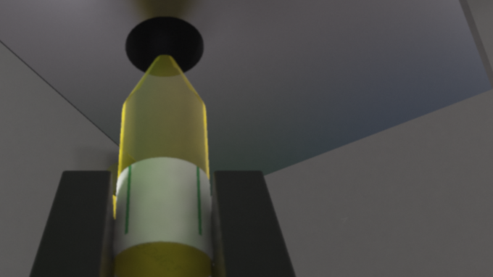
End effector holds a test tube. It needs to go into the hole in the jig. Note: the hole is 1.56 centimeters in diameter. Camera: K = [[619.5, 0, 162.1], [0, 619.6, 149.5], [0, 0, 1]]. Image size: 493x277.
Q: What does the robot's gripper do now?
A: It's lined up and straight, so slide it straight in.

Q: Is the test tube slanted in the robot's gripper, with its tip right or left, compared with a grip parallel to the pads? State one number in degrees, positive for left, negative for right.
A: 0

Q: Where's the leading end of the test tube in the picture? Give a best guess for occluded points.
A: (164, 62)

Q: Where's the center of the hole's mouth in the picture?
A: (164, 48)

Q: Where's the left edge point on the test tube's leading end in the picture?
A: (154, 62)

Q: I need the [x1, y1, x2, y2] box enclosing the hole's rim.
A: [125, 16, 203, 76]

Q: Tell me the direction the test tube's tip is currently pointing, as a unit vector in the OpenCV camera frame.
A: [0.01, -0.77, 0.64]

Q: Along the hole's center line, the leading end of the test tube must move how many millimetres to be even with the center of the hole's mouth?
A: 4.2 mm

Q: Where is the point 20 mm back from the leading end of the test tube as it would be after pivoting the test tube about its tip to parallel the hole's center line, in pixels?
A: (164, 141)

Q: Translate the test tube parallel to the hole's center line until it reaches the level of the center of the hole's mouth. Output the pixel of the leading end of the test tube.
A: (164, 47)
